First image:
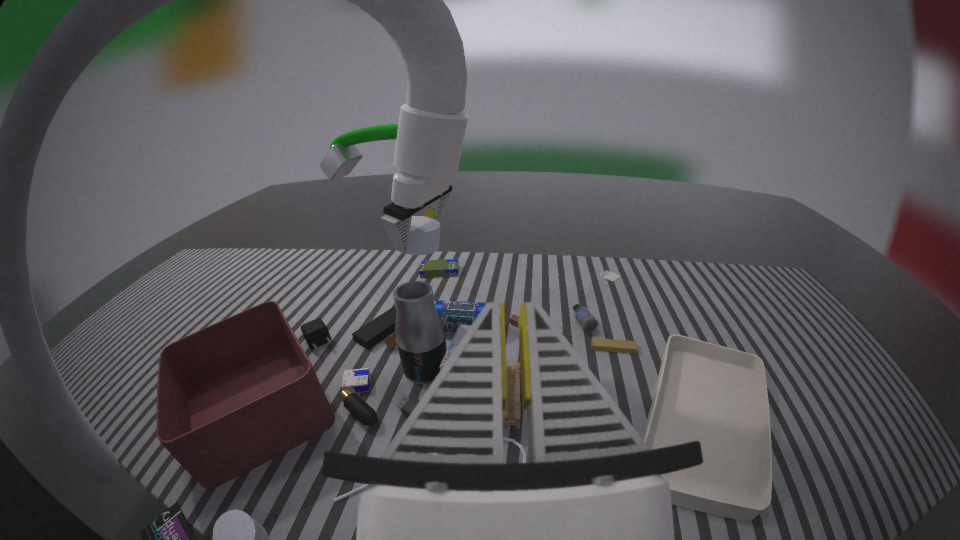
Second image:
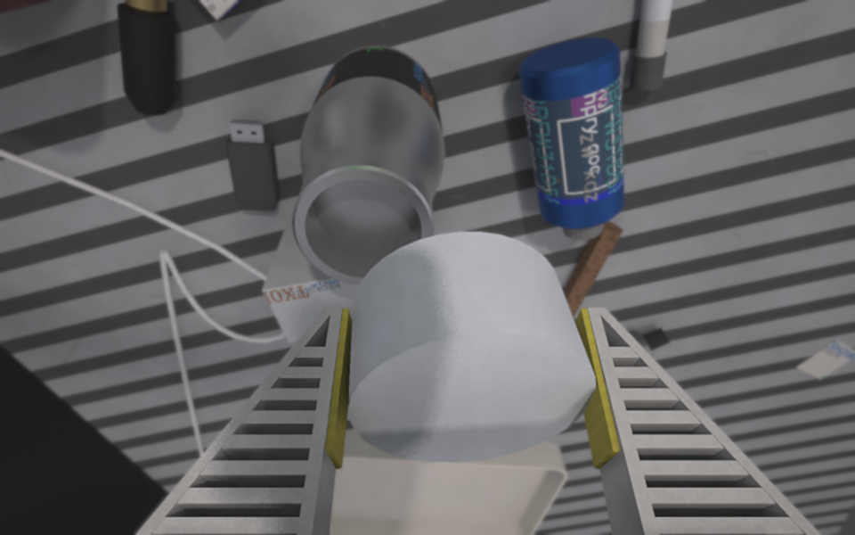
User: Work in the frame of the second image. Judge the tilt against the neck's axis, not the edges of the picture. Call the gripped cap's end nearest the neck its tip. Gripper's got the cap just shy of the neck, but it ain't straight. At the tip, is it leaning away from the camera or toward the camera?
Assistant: Toward

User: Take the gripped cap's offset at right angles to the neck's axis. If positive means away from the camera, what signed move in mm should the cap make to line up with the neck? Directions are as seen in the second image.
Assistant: +5 mm

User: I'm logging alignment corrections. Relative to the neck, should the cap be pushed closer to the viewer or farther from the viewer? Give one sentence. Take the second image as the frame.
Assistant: It should be pushed farther from the viewer.

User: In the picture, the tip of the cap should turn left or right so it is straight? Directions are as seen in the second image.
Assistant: right

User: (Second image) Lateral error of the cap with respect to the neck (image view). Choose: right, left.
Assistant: Right

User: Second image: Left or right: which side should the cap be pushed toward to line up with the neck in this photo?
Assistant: left
